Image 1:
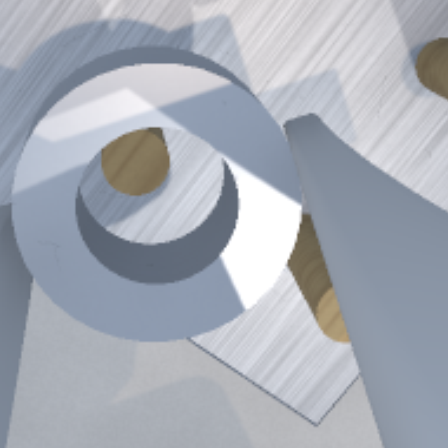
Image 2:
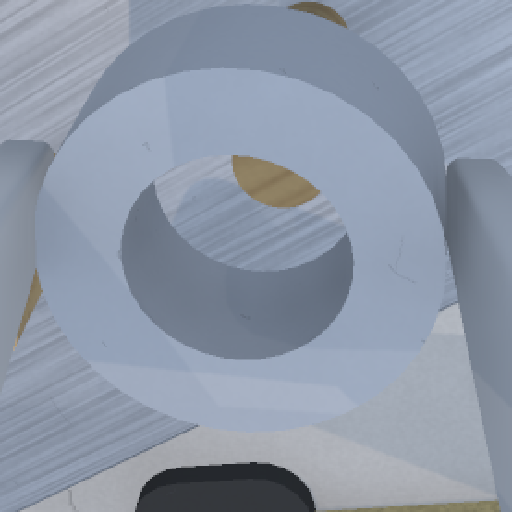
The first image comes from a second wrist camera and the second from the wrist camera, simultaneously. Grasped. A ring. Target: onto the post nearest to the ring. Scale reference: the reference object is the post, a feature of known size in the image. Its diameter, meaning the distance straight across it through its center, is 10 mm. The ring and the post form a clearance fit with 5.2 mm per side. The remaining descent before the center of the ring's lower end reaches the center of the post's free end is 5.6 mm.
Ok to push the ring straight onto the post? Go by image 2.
Yes. It's lined up and straight, so slide it straight on.
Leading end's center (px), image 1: (151, 174)
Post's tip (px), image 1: (135, 162)
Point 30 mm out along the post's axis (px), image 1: (144, 227)
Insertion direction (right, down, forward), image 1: [-0.04, -0.23, 0.97]
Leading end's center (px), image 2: (257, 179)
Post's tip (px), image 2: (281, 163)
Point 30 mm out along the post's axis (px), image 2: (244, 324)
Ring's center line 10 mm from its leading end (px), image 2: (244, 229)
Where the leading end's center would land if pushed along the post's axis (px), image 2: (263, 154)
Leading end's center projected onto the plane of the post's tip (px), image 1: (149, 164)
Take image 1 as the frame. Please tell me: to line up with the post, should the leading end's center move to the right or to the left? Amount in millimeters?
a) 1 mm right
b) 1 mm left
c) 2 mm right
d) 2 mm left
d
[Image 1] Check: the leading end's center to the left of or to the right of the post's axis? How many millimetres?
2 mm right
